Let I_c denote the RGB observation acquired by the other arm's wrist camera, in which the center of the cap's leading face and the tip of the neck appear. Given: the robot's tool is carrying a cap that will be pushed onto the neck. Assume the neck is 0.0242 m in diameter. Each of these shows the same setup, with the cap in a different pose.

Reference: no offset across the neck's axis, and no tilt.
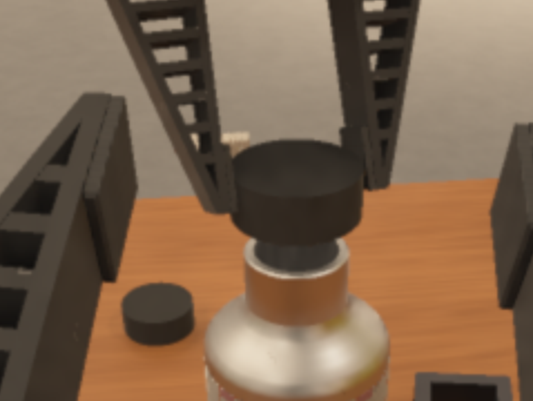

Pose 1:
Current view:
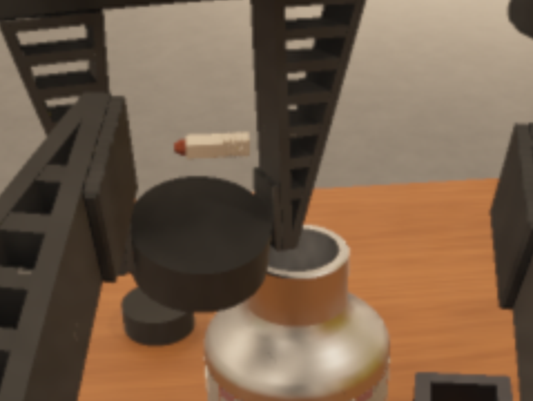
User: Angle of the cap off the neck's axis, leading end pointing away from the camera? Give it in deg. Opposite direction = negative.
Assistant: 13.8
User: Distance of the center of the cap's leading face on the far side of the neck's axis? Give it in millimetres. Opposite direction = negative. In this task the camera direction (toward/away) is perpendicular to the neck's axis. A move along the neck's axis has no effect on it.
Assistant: -12.0
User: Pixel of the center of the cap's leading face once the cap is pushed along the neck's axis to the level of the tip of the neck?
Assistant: x=199, y=280
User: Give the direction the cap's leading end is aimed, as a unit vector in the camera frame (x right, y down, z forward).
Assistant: [-0.13, 0.76, 0.63]

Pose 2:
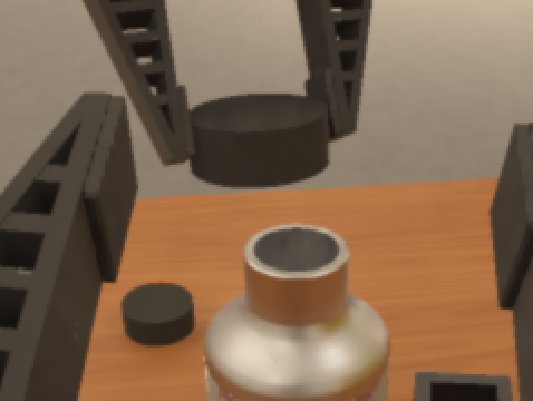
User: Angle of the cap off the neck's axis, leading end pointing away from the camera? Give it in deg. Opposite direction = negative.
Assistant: -6.4
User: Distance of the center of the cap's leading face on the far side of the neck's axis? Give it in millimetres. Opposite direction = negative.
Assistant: -4.1
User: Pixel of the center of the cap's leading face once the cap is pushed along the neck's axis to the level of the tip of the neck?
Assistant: x=262, y=258
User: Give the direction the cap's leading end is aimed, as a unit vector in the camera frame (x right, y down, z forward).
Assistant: [0.03, 0.94, 0.35]

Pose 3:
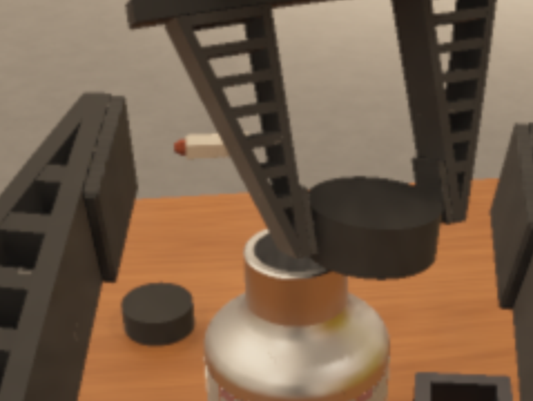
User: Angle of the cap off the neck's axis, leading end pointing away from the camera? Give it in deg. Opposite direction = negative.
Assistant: -5.3
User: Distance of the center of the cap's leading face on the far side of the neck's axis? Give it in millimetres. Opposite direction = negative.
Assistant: -5.0
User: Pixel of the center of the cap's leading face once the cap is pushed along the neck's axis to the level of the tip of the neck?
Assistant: x=369, y=261
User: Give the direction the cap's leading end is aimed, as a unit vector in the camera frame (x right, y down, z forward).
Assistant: [-0.08, 0.93, 0.36]

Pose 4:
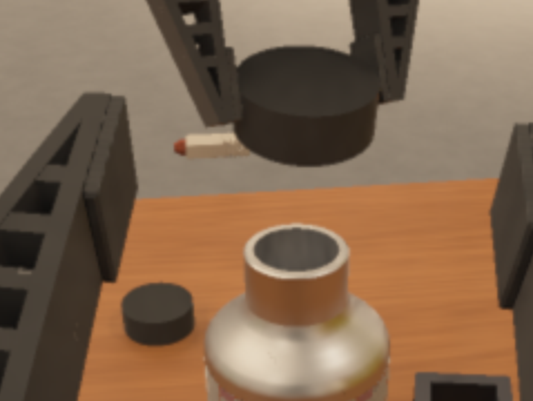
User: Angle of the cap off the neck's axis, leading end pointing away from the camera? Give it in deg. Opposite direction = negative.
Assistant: 8.9
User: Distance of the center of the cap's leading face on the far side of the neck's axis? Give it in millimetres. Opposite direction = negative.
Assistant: -4.1
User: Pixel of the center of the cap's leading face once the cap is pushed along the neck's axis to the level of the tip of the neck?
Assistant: x=303, y=258
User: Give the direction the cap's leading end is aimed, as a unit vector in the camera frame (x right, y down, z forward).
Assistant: [-0.08, 0.81, 0.58]

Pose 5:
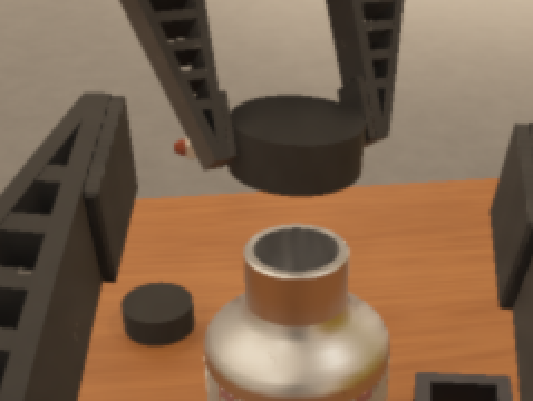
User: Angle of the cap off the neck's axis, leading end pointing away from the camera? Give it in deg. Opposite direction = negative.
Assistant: -0.9
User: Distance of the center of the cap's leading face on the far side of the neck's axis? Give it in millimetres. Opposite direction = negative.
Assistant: 3.1
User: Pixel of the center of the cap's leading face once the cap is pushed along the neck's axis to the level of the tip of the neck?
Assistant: x=294, y=242
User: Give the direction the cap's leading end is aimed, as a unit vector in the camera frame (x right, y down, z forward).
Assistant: [-0.07, 0.90, 0.43]

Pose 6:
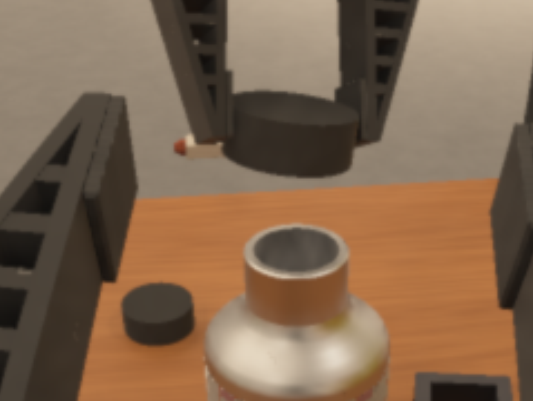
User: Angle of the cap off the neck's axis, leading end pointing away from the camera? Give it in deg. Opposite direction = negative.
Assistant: -8.4
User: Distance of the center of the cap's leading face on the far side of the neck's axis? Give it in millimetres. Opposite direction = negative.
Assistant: 7.4
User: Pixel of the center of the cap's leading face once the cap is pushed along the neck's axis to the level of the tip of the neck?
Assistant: x=287, y=232
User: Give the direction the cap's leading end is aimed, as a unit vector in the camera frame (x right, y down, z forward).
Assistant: [-0.14, 0.94, 0.30]

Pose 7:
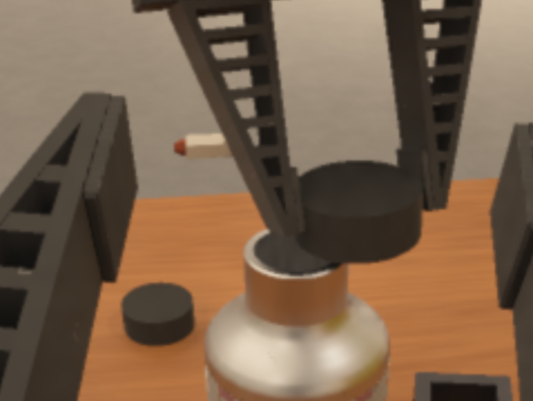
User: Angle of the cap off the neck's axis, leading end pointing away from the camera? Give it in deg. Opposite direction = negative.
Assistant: -1.0
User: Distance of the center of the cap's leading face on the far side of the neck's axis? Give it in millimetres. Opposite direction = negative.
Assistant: 5.0
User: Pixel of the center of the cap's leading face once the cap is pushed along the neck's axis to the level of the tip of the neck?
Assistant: x=357, y=238
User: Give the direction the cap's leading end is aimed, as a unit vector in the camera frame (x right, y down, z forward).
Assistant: [0.02, 0.90, 0.43]
